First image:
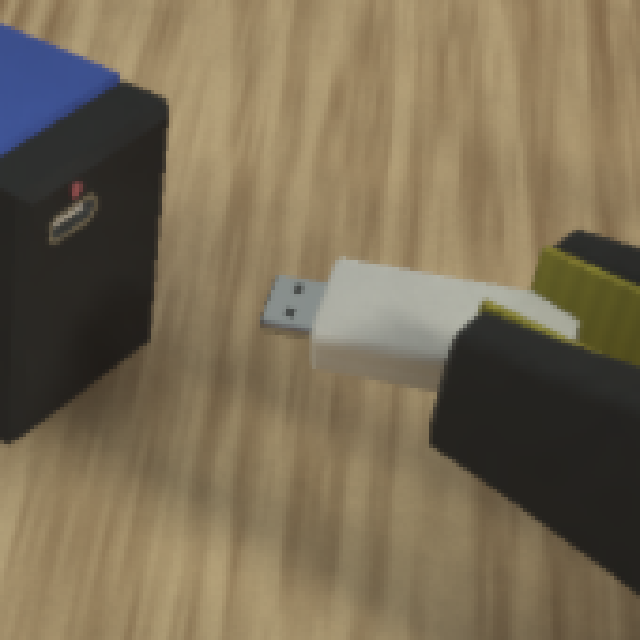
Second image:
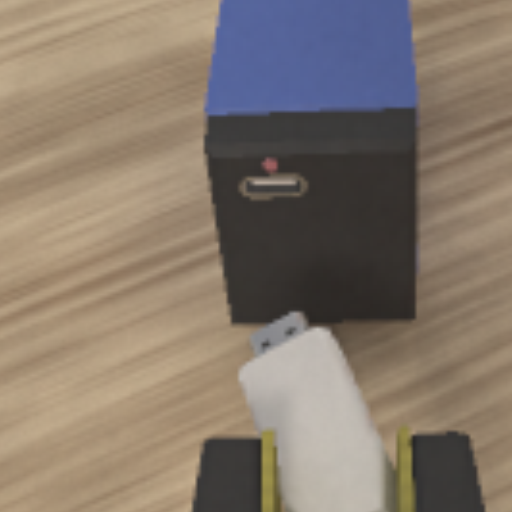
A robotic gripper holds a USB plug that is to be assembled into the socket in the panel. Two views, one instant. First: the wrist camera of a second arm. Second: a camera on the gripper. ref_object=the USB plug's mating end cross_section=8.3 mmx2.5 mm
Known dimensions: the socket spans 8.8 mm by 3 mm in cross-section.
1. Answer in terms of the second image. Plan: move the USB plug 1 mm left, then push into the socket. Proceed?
No. Tilt the USB plug's tail end 16.5° left and 6.5° away from the camera, pivoting on its tip. Turn it 19.3° clockwise, as seen from its tail end. Then make that move, and slide it straight in.
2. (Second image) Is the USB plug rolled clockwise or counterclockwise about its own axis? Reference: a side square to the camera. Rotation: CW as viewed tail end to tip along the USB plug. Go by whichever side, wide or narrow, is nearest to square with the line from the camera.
Counterclockwise
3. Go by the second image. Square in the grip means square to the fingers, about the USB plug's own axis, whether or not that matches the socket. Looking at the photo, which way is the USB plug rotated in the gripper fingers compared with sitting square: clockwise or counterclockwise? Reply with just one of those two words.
counterclockwise
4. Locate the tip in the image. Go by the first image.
(268, 302)
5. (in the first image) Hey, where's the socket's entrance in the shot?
(72, 218)
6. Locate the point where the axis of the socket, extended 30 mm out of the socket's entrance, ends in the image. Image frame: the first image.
(269, 309)
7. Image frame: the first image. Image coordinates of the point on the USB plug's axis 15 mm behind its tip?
(390, 324)
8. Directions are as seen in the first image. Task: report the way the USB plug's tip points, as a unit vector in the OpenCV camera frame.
[-0.93, -0.20, 0.31]
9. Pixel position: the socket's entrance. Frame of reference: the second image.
(273, 186)
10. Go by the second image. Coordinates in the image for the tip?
(275, 327)
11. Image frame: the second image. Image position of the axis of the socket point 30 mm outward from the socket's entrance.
(264, 332)
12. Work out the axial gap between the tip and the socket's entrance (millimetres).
29
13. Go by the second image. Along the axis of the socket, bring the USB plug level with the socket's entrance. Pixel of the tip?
(282, 186)
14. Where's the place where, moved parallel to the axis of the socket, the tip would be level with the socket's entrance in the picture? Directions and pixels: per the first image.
(79, 214)
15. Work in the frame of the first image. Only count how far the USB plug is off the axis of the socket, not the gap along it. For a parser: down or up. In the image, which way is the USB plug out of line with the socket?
up
